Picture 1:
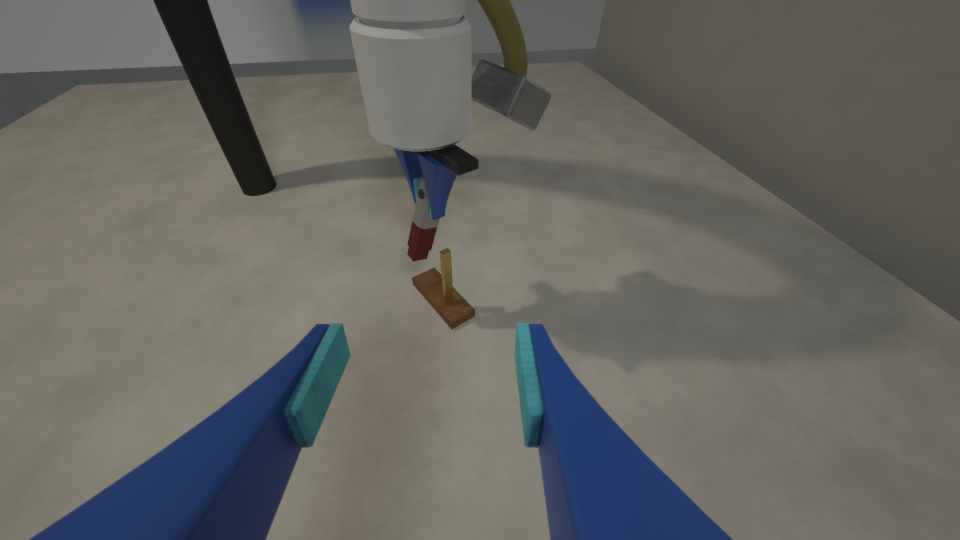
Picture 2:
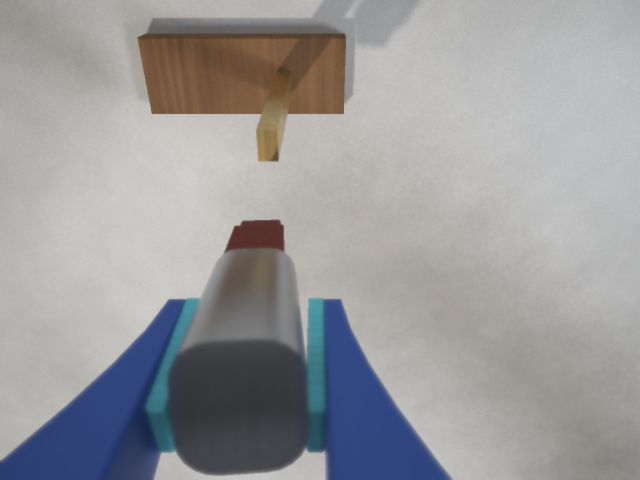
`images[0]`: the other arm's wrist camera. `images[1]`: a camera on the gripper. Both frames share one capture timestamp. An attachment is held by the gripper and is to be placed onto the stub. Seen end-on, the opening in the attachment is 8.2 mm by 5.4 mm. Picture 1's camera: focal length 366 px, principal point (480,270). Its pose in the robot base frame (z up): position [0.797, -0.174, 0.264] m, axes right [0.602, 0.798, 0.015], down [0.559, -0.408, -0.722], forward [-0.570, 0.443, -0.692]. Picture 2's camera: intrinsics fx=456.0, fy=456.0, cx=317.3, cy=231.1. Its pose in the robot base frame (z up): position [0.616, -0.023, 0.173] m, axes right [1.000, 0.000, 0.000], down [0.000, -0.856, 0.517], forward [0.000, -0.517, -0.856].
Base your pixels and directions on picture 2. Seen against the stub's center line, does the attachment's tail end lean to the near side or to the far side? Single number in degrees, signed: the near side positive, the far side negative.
17
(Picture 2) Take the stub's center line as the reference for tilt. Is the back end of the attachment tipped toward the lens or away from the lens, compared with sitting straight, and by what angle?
Toward the lens, 17°
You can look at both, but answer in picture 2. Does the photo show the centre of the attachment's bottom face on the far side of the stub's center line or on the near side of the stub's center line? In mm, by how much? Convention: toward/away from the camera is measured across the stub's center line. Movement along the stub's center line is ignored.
Far side, 23.6 mm
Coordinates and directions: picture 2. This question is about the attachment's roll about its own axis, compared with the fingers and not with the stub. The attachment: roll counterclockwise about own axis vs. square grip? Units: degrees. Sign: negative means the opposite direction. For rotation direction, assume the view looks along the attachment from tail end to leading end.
1
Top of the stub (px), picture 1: (445,251)
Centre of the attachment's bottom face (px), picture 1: (417,256)
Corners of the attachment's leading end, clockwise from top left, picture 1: (406,254), (420,251), (427,258), (413,261)
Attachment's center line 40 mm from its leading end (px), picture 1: (427,211)
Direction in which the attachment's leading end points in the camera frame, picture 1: [-0.29, 0.76, 0.58]
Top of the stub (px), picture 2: (267,146)
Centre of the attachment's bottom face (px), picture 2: (262,244)
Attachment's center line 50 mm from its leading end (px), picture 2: (249,342)
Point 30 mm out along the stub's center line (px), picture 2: (251,206)
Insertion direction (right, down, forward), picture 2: [0.00, -0.52, 0.86]
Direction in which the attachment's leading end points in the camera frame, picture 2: [-0.08, -0.26, 0.96]
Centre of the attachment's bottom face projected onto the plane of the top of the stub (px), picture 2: (264,233)
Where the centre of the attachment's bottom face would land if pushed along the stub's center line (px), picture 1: (417,261)
